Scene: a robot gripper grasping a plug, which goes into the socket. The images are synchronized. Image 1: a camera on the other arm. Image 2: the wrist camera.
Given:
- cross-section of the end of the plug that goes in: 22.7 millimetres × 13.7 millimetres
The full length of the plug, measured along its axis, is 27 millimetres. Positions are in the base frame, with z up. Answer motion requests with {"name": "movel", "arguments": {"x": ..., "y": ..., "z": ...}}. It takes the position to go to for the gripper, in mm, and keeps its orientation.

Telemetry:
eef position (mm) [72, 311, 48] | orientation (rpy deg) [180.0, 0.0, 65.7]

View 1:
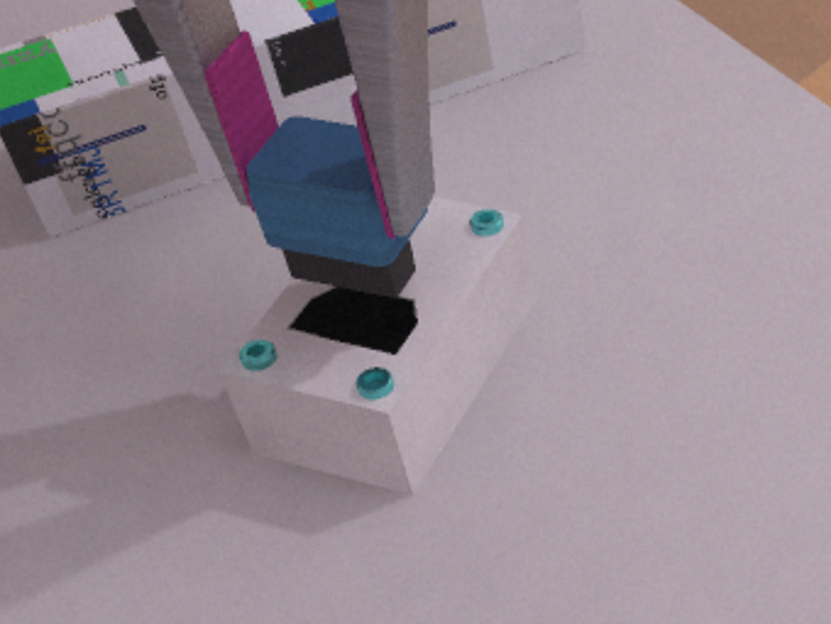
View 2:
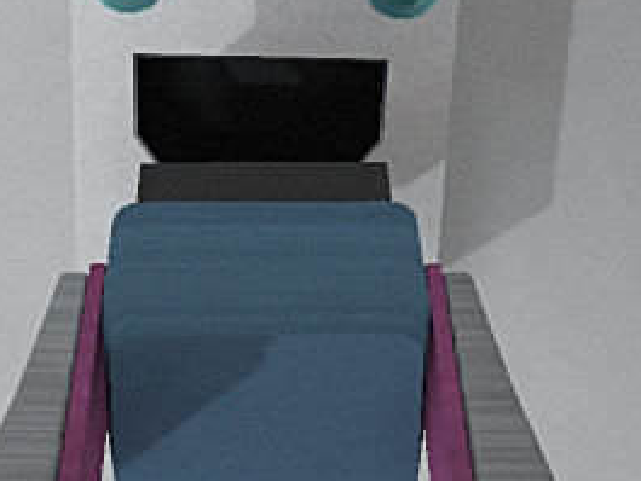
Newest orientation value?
[180.0, 0.0, 65.7]
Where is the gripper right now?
[72, 311, 48]
